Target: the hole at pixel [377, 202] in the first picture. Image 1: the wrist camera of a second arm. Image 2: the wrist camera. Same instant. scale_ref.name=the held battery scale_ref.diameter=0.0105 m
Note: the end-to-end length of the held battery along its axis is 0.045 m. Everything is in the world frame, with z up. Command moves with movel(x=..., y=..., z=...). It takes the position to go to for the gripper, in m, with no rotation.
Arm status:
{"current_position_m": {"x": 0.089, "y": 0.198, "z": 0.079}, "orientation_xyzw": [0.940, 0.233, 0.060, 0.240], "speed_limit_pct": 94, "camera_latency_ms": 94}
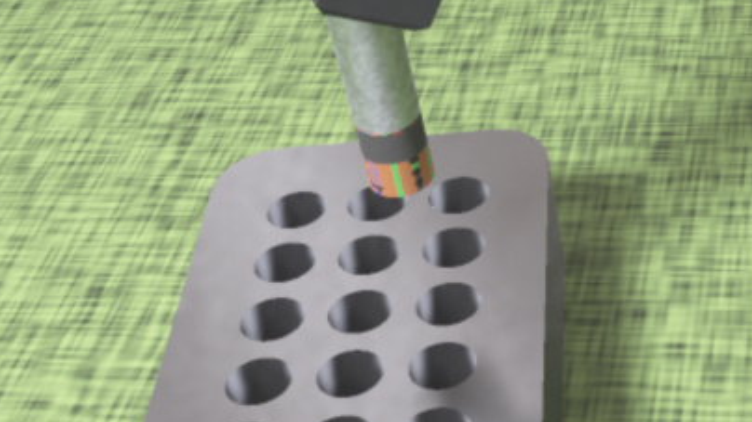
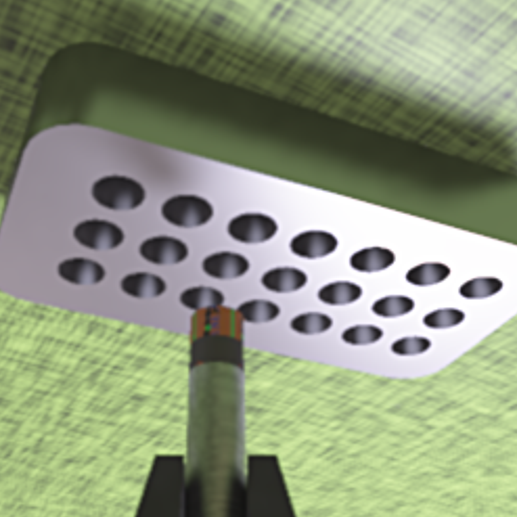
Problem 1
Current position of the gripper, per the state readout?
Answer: {"x": 0.089, "y": 0.198, "z": 0.079}
